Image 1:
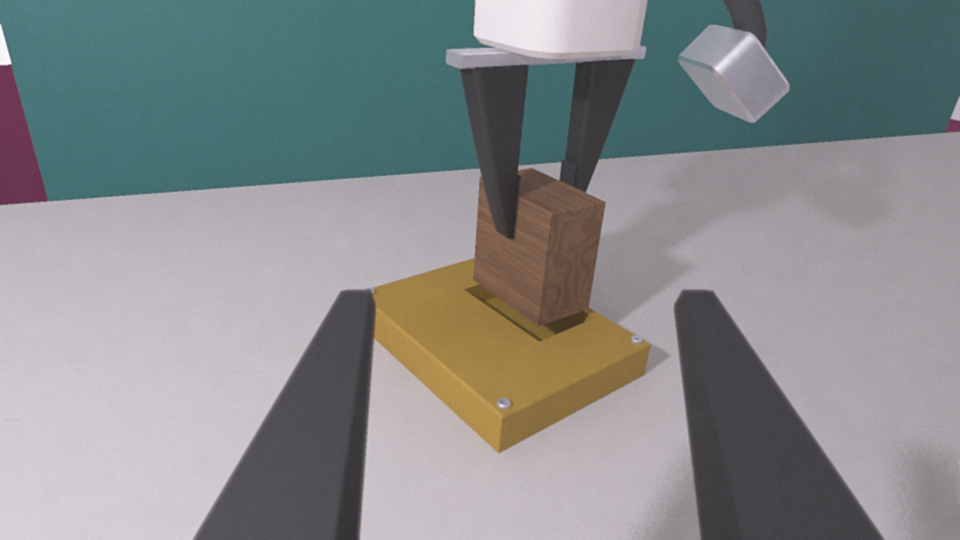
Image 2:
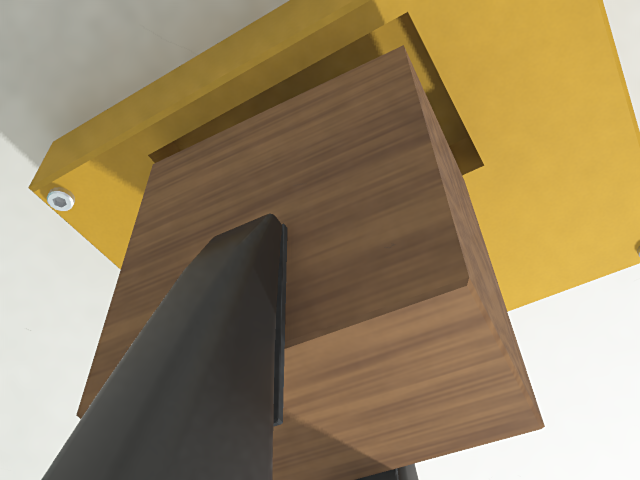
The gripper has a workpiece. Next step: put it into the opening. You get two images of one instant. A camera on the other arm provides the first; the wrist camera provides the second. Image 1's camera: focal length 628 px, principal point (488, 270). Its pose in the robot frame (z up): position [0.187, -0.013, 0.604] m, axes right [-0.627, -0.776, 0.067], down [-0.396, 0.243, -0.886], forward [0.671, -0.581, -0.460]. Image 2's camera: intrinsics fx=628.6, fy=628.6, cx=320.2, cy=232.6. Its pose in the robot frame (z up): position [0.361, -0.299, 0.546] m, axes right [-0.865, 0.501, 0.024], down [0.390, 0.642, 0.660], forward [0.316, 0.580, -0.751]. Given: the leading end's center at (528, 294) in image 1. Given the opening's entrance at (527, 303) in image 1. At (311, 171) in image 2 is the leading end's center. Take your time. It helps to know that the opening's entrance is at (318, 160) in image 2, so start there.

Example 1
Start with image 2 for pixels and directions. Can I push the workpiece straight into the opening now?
Not yet. Roll the workpiece 3.0° counterclockwise, as seen from its tail end. Then guide it straight in.

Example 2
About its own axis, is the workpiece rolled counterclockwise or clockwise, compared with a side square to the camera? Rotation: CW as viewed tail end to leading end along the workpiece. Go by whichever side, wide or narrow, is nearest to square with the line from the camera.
Counterclockwise
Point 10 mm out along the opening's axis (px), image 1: (529, 287)
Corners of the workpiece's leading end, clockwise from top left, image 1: (474, 280), (521, 267), (586, 309), (537, 326)
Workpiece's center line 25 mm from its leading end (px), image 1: (533, 253)
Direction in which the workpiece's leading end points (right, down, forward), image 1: [-0.07, 0.89, 0.46]
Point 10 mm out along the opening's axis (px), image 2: (319, 187)
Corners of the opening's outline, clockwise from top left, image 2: (147, 155), (407, 11), (484, 165), (253, 269)
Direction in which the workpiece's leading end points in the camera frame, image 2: [-0.02, -0.66, 0.75]
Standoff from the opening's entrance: 4.8 mm
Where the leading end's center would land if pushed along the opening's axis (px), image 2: (311, 158)
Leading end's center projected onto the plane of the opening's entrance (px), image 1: (528, 301)

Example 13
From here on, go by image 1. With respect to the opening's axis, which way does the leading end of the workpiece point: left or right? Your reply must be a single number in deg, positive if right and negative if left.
0.0
